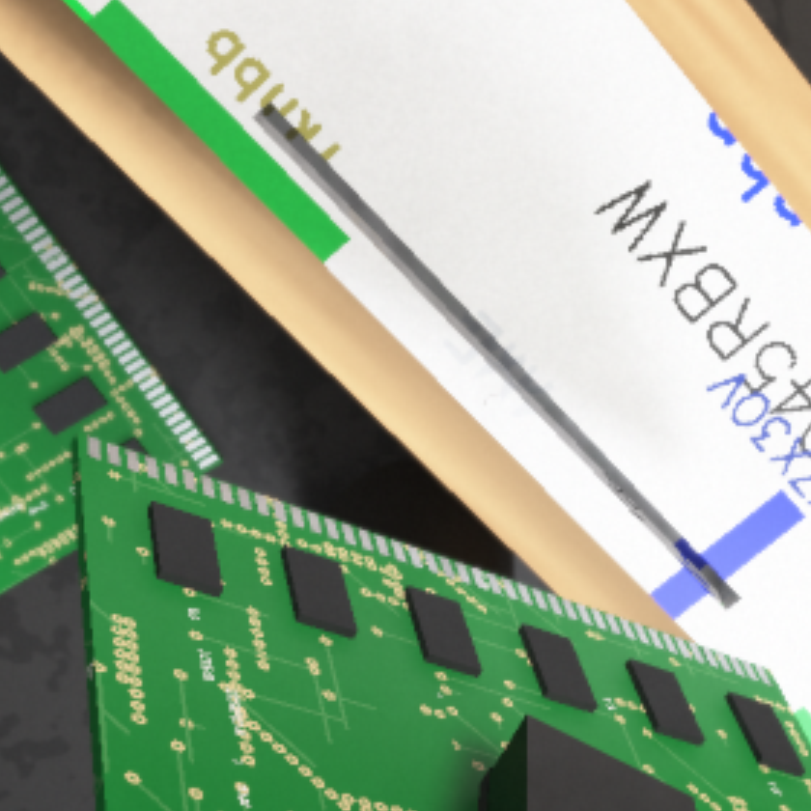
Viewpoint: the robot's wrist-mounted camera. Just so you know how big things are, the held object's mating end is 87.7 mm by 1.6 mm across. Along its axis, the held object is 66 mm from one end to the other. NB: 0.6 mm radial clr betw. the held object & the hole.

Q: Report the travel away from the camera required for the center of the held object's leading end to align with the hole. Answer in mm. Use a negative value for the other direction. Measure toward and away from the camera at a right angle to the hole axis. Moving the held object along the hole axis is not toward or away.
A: -6.6

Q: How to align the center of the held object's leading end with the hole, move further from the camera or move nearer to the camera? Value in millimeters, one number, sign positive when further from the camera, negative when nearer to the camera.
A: -6.6

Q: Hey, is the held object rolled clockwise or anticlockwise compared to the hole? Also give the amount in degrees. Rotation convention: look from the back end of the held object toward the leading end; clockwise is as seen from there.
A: 20° anticlockwise

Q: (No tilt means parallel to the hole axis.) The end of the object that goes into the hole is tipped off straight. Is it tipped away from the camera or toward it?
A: toward

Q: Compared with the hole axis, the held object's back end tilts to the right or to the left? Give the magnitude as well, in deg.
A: 4° right

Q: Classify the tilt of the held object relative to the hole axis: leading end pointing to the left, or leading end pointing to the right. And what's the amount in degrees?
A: 4° left

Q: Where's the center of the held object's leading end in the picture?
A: (456, 567)

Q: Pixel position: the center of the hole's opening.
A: (519, 380)

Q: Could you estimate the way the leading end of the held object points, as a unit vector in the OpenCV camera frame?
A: [-0.25, -0.57, 0.78]

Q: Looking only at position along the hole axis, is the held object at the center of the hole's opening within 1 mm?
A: no

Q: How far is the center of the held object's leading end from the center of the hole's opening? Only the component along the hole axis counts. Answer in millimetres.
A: 27.7 mm

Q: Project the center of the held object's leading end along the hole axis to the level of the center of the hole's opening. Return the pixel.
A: (431, 456)
